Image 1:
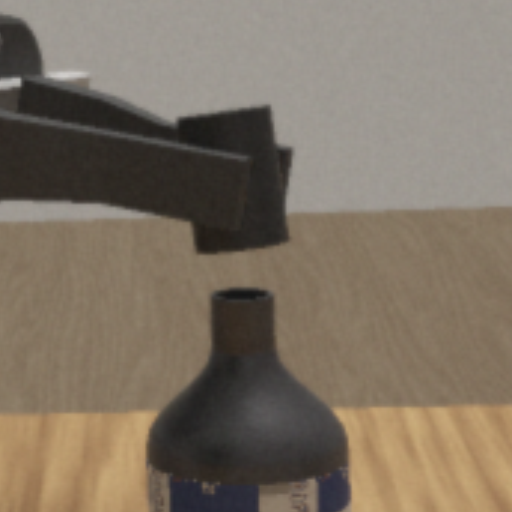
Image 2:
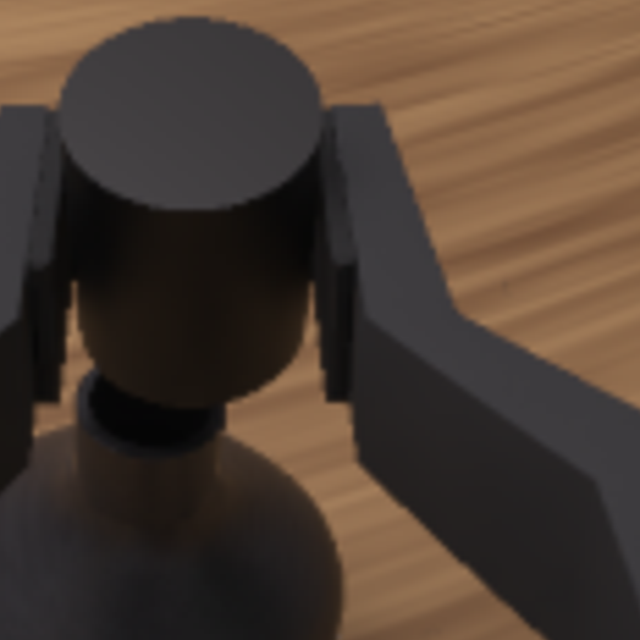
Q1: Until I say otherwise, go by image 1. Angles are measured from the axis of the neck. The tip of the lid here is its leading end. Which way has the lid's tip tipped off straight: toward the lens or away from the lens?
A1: Toward the lens, by 6°.
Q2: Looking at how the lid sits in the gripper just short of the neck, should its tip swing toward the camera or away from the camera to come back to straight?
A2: Its tip should swing 6° away from the camera.
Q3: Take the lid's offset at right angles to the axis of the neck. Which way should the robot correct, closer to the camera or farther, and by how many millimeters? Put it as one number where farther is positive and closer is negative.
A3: +3.5 mm
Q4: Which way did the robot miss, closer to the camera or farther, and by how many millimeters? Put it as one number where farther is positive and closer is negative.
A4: -3.5 mm
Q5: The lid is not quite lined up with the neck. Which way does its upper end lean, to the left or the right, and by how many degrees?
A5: To the left, 6°
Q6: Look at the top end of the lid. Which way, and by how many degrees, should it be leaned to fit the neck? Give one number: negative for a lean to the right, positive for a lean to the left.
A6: -6°
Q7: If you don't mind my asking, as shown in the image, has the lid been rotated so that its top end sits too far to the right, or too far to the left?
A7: Its top end sits 6° too far to the left.
